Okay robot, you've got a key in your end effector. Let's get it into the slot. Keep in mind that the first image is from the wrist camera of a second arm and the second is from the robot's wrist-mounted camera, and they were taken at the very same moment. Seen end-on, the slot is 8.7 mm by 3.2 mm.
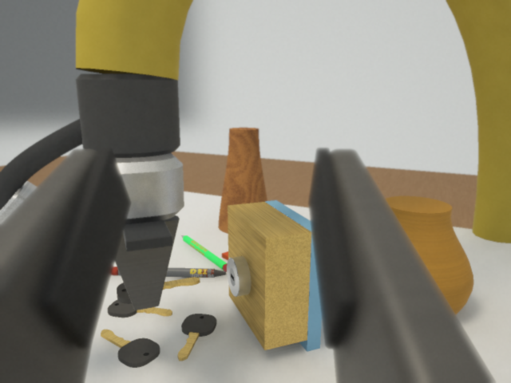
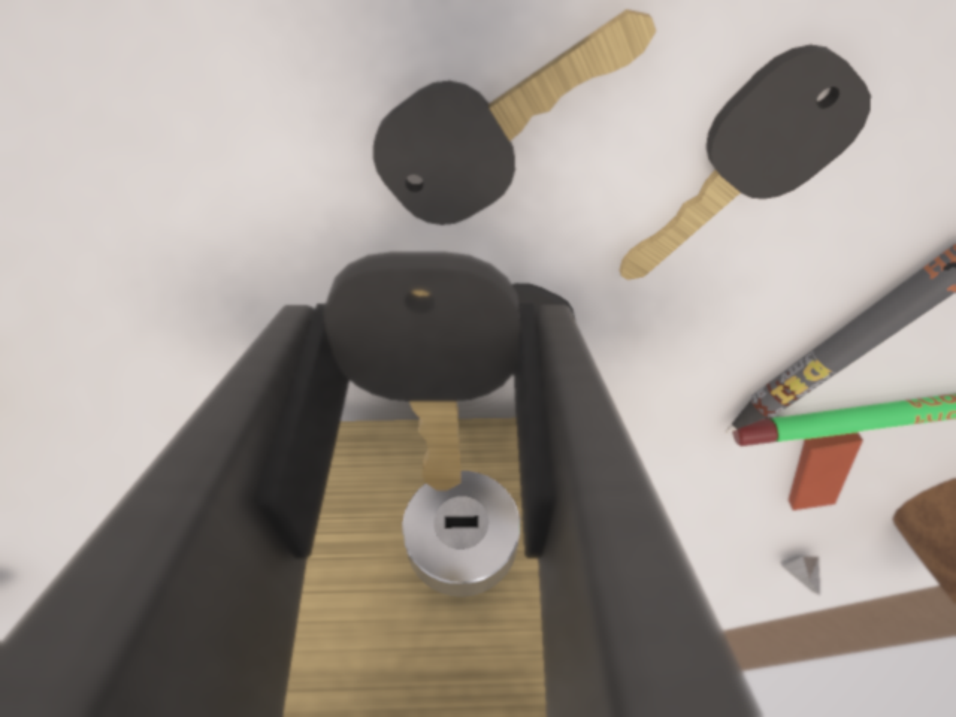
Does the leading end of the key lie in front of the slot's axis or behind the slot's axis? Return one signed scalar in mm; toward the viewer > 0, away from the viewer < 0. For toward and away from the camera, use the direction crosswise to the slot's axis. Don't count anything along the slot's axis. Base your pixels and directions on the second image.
3
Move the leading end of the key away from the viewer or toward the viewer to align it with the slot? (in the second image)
Away
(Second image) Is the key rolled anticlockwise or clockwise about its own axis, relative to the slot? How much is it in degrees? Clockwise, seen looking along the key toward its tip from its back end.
Clockwise, 1°
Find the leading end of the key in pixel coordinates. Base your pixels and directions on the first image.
(199, 280)
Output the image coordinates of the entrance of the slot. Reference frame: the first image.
(232, 277)
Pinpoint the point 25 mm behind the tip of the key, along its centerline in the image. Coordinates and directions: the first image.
(165, 285)
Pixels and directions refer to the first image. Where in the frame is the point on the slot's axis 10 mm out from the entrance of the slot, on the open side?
(219, 279)
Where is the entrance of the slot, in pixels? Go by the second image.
(461, 522)
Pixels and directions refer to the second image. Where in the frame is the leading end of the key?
(441, 484)
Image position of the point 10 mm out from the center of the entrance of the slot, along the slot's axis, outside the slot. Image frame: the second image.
(460, 504)
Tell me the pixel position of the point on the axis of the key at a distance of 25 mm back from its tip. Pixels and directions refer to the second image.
(434, 415)
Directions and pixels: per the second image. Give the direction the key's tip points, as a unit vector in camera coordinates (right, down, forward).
[0.00, 0.67, 0.74]
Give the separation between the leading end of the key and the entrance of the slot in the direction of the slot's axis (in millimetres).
26 mm
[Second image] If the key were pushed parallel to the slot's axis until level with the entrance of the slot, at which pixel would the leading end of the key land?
(447, 535)
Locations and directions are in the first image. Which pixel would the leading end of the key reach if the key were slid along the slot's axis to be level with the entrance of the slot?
(233, 274)
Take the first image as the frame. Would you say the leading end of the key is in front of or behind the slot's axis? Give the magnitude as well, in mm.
In front, 5 mm
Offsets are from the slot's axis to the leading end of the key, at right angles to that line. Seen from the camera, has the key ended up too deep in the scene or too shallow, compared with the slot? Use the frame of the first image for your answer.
Too shallow
